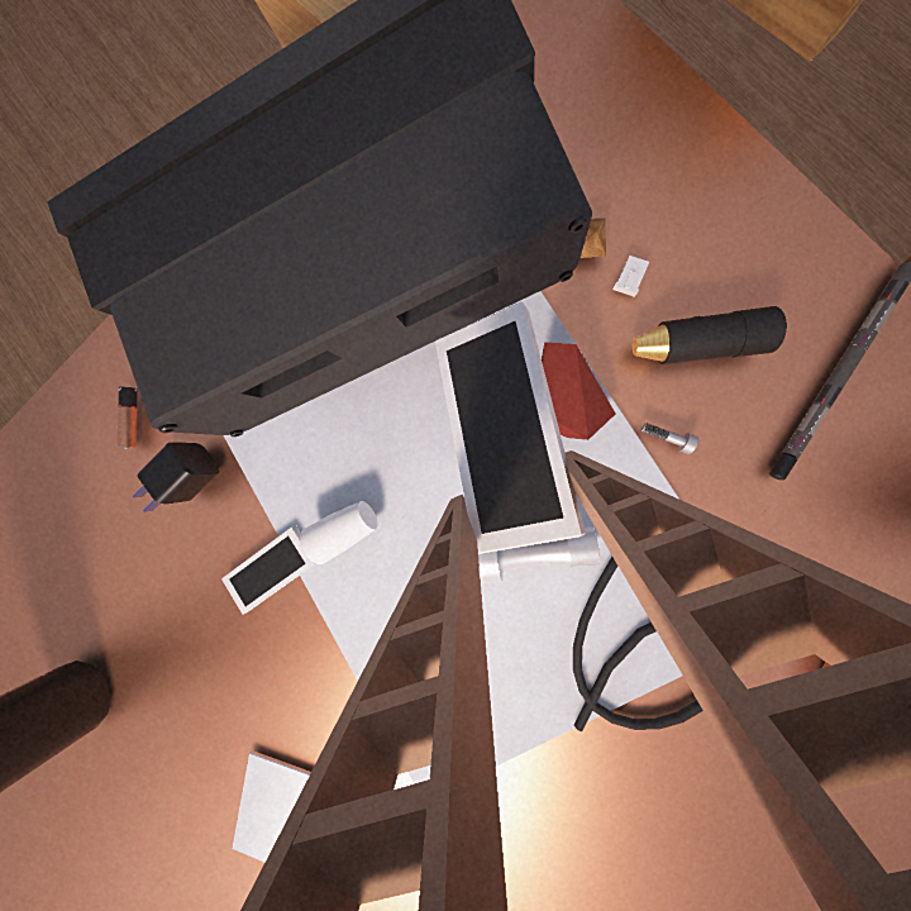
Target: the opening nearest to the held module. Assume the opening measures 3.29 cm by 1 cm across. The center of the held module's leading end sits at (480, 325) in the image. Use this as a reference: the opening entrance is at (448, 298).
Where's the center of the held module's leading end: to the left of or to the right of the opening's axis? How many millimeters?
Right, 5.7 mm

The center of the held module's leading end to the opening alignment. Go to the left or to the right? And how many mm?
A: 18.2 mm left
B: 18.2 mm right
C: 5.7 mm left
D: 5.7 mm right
C

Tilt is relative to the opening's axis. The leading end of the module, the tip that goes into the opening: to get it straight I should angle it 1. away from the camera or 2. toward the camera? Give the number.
2

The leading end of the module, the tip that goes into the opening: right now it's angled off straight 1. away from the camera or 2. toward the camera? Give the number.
1

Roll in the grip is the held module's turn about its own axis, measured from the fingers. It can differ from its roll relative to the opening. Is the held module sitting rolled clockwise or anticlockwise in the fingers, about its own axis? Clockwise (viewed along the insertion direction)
Anticlockwise

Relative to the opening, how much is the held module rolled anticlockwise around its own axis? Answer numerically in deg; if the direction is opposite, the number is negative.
15

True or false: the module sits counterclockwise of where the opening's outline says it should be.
True.
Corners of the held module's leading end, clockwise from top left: (434, 340), (522, 300), (528, 310), (444, 347)
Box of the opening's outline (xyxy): [395, 266, 499, 327]
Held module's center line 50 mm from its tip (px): (515, 486)
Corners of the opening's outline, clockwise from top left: (395, 316), (496, 266), (499, 282), (406, 327)
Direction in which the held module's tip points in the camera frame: [-0.18, -0.96, 0.22]
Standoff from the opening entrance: 11.8 mm
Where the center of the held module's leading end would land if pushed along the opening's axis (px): (465, 291)
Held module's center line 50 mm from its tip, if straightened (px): (545, 478)
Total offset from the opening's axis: 5.7 mm
